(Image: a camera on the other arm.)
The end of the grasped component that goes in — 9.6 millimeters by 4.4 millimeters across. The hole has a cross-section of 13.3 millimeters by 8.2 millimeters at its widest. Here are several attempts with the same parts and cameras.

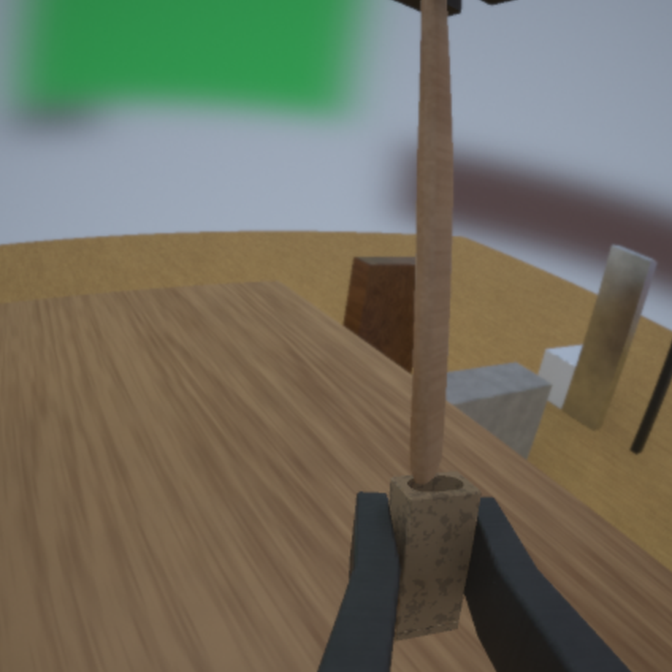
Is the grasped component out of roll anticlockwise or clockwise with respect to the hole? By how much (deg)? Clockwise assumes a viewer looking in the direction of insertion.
anticlockwise, 39°
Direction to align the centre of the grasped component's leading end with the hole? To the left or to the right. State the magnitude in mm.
right, 2 mm
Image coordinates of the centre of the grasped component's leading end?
(424, 478)

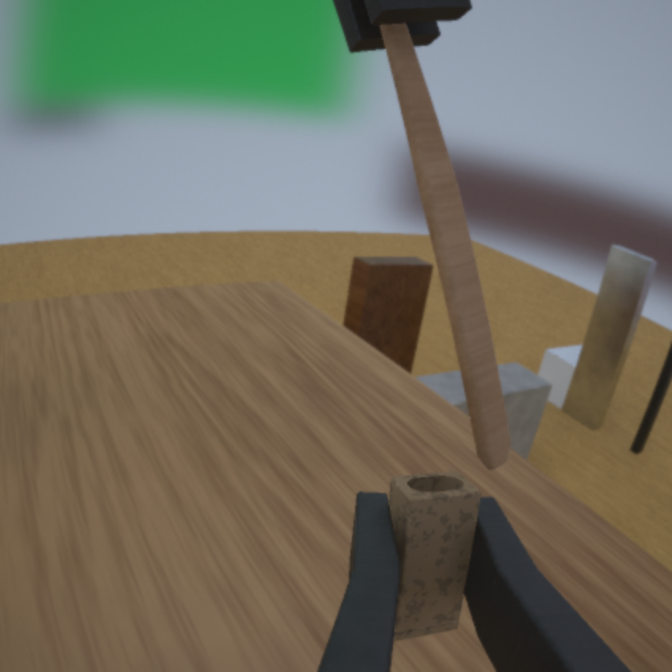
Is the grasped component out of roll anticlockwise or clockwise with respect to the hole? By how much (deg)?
anticlockwise, 17°
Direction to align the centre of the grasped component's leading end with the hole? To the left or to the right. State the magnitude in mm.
left, 13 mm
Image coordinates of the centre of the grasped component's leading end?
(497, 464)

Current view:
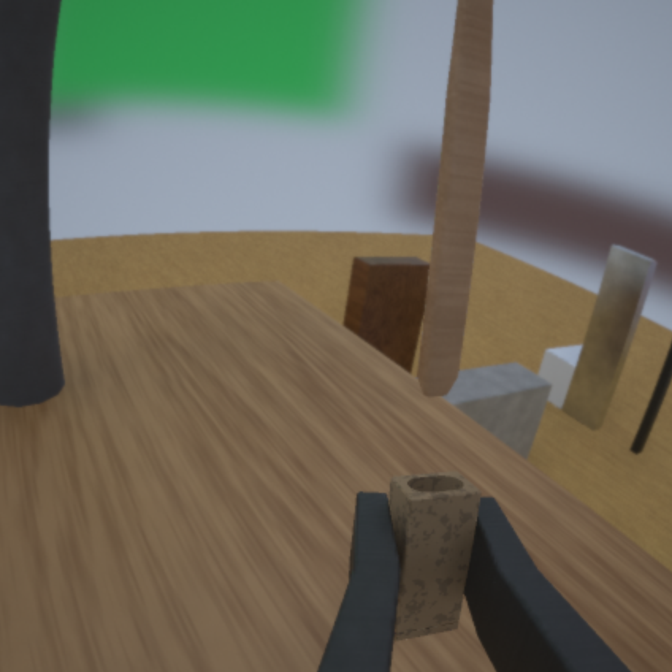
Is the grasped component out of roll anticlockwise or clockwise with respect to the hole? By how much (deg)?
anticlockwise, 8°
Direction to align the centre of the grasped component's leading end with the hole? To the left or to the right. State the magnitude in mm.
right, 2 mm
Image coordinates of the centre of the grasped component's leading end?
(435, 394)
